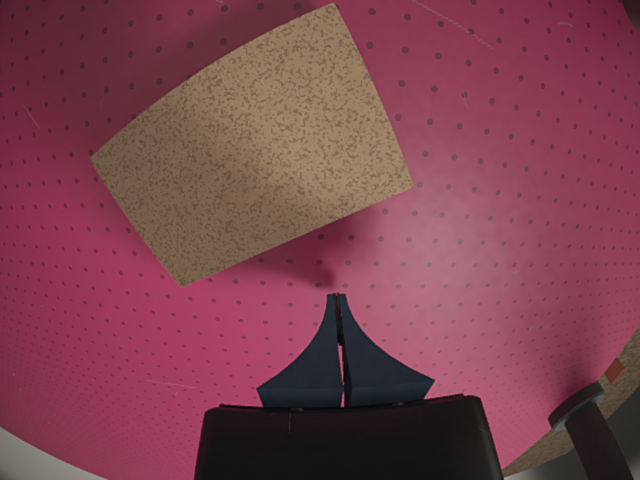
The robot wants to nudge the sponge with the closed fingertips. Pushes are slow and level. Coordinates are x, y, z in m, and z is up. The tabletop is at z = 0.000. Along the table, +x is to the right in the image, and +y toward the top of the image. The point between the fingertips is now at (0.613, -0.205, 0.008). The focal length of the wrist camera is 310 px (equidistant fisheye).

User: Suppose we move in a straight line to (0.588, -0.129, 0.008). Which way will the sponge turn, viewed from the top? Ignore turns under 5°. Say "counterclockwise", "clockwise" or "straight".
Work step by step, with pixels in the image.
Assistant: The push goes from (335, 298) to (274, 143).
In the image, it goes mostly up.
The center of mass is at (244, 154). Projected to the push's height, it's at (248, 150).
The push's line passes right of the center of mass.
Pushing up, right of the center of mass, turns it counterclockwise.
Answer: counterclockwise

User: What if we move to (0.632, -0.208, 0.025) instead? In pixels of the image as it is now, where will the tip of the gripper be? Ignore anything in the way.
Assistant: (377, 326)

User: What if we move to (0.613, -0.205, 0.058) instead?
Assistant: (343, 382)

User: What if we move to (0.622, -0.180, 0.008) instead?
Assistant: (355, 255)
